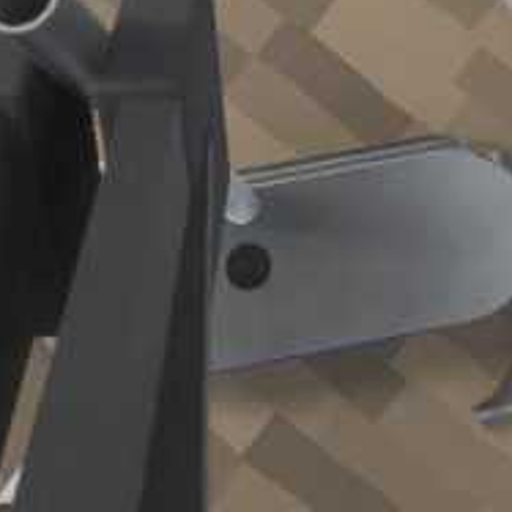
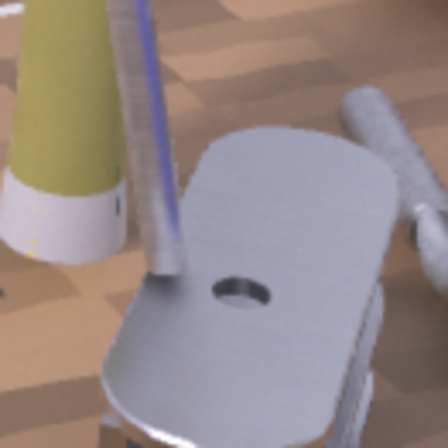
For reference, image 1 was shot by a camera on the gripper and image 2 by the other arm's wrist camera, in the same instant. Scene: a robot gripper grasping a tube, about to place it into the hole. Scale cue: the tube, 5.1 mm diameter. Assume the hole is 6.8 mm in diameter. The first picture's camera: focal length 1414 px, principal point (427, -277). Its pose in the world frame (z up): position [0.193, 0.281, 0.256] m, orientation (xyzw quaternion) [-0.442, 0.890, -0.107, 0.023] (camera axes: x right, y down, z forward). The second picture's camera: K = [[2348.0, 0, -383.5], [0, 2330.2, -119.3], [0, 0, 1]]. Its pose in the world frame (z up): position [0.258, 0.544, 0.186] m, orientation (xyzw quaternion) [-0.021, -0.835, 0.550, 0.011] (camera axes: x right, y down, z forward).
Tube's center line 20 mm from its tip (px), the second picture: (145, 113)
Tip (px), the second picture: (167, 264)
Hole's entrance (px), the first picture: (248, 267)
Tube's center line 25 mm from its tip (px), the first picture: (221, 187)
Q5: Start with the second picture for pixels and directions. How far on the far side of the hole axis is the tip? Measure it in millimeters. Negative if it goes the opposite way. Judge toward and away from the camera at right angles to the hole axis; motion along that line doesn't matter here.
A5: +1.7
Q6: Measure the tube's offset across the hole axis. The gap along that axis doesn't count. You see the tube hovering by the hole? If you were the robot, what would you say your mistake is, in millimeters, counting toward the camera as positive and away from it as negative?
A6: -1.7 mm
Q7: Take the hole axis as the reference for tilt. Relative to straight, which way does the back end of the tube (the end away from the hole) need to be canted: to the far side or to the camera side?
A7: Camera side
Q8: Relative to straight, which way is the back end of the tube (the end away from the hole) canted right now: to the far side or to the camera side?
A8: Far side
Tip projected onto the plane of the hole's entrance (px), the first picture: (242, 204)
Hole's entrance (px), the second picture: (241, 292)
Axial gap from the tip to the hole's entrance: 1.3 mm
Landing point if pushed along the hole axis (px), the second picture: (166, 274)
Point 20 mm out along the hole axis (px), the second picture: (259, 144)
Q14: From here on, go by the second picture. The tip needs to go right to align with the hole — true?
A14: Yes
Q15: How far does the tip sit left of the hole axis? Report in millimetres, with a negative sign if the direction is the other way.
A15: +8.7
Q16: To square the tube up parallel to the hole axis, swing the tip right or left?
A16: Left
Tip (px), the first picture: (241, 206)
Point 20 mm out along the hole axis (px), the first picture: (238, 291)
